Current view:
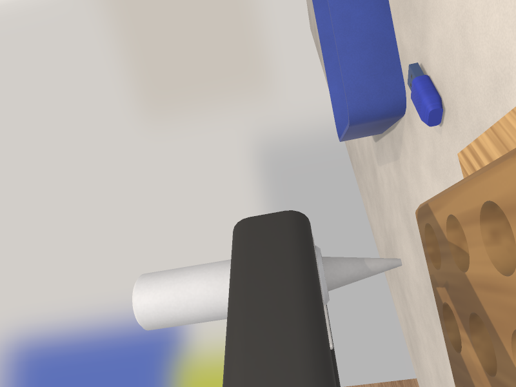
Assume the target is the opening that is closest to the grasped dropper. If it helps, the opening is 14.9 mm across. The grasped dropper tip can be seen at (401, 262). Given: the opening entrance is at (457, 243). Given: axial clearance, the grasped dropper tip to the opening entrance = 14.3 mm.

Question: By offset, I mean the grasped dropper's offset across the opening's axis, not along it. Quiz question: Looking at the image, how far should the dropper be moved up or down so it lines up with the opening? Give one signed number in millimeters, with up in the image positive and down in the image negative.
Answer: +2.5 mm

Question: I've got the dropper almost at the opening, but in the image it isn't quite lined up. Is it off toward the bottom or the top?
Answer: bottom

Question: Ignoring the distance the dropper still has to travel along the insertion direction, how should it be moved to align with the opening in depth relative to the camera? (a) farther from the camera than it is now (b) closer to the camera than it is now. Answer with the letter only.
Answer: b

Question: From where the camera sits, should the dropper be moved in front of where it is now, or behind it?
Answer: in front
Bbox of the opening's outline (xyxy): [446, 214, 469, 272]
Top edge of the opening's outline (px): (449, 214)
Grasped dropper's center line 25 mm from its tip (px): (307, 276)
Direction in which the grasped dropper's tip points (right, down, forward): [0.97, -0.18, -0.14]
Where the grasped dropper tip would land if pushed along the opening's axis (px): (457, 253)
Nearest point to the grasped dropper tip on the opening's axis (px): (400, 252)
